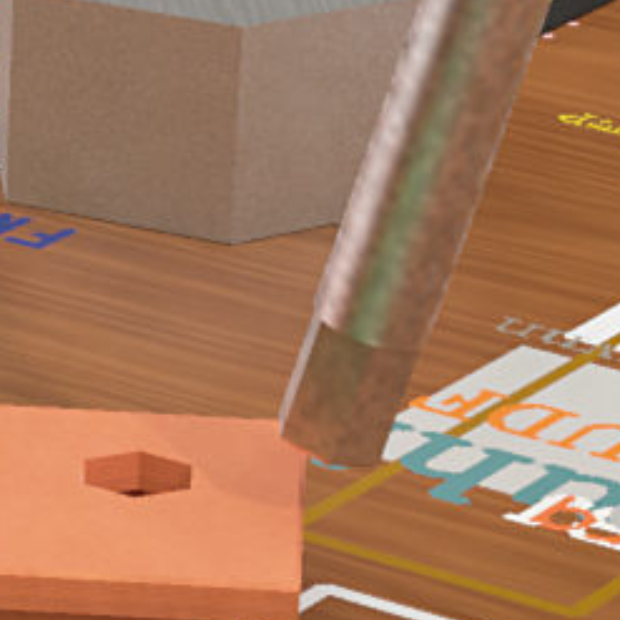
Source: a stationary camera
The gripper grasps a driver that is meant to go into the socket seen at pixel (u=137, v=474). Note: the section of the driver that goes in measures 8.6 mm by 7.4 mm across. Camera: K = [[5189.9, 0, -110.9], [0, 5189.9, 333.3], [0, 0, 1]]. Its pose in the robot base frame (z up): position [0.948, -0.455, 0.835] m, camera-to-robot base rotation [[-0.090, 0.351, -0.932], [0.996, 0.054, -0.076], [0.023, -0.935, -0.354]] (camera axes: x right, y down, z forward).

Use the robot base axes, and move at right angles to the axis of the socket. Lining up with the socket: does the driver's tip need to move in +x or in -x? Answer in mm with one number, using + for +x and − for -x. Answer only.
-5.1
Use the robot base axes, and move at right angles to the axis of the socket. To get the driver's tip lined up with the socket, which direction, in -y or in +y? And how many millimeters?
13.7 mm -y
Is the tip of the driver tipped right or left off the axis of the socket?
Left
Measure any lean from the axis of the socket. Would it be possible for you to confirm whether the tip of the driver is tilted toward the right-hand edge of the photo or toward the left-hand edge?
It is tilted toward the left-hand edge.
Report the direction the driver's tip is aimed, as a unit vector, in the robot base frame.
[-0.02, -0.26, -0.97]
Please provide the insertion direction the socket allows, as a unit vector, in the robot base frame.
[0.00, 0.00, -1.00]
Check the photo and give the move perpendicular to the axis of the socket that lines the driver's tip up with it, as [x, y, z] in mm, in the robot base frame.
[-5.1, -13.7, 0.0]
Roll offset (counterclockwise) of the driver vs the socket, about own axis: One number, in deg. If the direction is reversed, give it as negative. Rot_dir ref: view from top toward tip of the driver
+3
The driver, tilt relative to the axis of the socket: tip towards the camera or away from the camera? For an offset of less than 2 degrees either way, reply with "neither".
neither
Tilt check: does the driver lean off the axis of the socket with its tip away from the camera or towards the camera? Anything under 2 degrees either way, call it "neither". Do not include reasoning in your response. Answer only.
neither
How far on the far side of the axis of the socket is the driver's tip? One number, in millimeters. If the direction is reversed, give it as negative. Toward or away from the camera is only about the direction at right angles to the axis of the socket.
-5.2
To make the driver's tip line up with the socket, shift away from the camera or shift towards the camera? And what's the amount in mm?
5.2 mm away
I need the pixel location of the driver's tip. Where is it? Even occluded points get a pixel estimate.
(326, 444)
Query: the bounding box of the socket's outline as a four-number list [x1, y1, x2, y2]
[81, 451, 192, 496]
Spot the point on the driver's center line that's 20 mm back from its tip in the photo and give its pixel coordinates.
(415, 197)
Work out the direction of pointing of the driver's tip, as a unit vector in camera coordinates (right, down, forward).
[-0.28, 0.88, 0.38]
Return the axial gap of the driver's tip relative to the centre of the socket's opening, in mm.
5.2
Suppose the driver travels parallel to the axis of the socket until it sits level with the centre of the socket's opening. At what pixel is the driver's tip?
(322, 511)
